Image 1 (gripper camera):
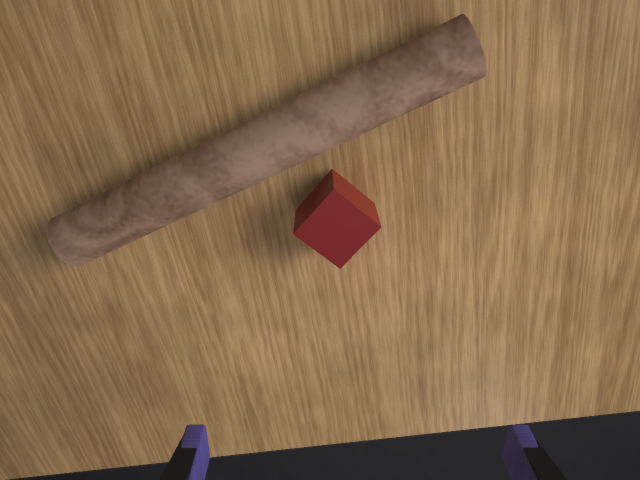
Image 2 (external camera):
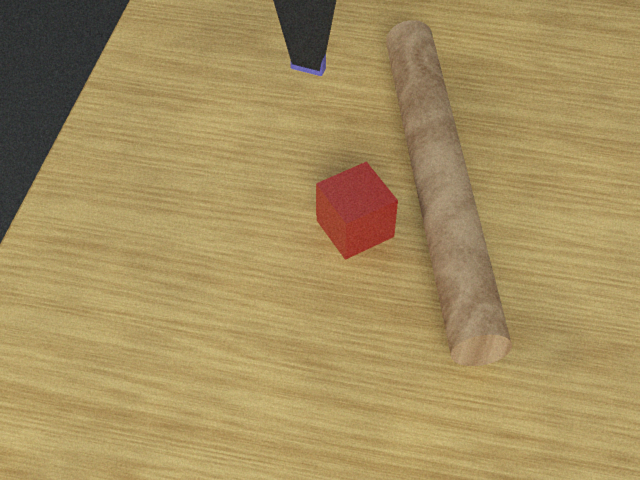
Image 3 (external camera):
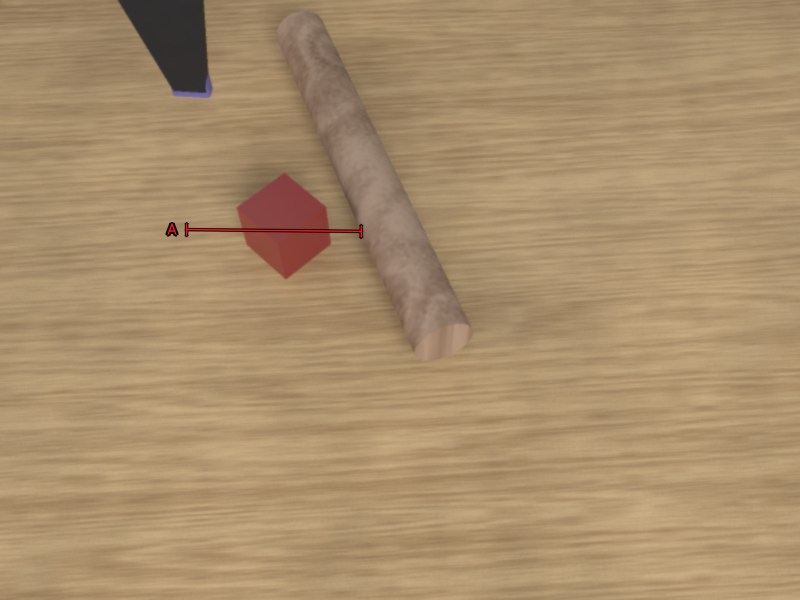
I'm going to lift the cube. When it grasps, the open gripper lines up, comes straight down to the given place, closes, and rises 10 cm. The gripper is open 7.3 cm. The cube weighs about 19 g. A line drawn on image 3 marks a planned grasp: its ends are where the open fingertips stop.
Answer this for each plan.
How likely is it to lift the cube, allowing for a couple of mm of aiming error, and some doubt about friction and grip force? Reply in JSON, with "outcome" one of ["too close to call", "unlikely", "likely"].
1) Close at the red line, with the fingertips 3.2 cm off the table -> {"outcome": "unlikely"}
